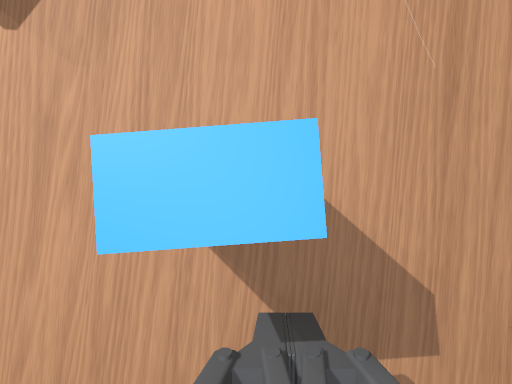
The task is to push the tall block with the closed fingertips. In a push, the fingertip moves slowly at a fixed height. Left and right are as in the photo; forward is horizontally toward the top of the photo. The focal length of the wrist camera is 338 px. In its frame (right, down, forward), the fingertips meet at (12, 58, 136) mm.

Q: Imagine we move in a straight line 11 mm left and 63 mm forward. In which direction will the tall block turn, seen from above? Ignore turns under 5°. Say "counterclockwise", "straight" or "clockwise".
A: counterclockwise

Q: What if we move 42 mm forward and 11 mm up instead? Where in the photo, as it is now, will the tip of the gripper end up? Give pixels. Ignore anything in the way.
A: (287, 234)

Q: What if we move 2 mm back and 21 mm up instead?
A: (290, 366)

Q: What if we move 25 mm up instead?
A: (291, 366)
